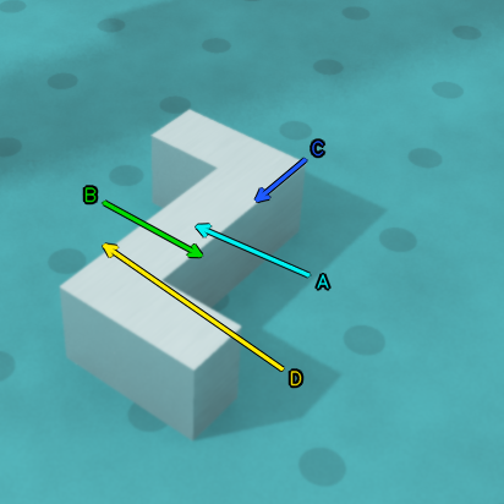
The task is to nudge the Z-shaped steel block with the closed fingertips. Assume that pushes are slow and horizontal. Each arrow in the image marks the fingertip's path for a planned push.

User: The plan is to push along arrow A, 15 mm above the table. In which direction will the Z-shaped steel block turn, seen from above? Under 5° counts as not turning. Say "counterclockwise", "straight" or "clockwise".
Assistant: counterclockwise
